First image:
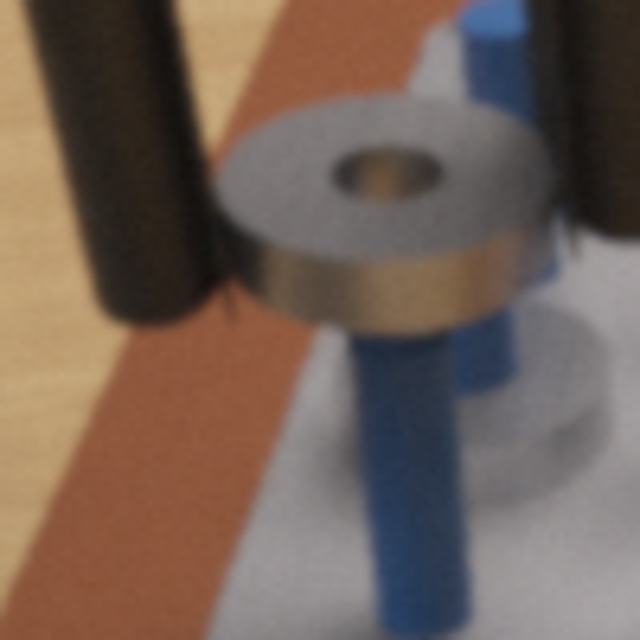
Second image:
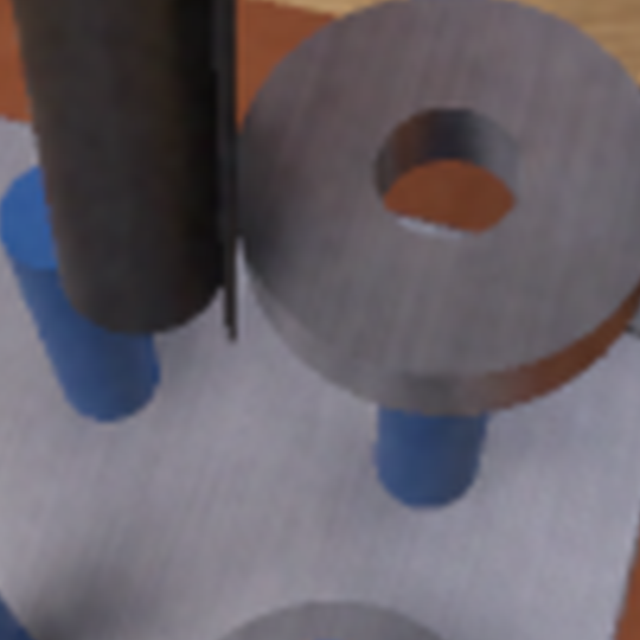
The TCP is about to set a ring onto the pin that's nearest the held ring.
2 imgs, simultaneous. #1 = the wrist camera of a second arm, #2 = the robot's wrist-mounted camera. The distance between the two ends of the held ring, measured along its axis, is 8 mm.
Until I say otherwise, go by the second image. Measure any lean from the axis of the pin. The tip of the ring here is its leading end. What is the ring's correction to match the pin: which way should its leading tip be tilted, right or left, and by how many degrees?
Left, 3 degrees
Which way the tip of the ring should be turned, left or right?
It should be turned to the left.
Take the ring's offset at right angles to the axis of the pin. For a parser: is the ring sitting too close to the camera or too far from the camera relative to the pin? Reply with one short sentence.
It is too far from the camera.
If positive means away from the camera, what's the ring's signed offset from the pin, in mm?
+2.5 mm
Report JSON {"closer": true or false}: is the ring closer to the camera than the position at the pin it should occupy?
{"closer": false}
